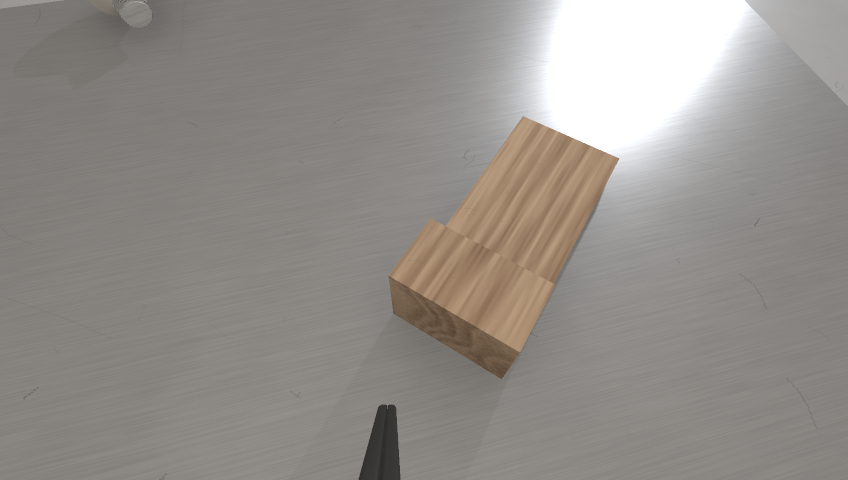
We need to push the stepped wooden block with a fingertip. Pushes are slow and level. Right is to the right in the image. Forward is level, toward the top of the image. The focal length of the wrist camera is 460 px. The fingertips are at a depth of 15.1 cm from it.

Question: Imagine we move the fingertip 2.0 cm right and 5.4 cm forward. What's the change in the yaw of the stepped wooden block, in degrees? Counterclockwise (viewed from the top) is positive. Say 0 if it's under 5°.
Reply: -7
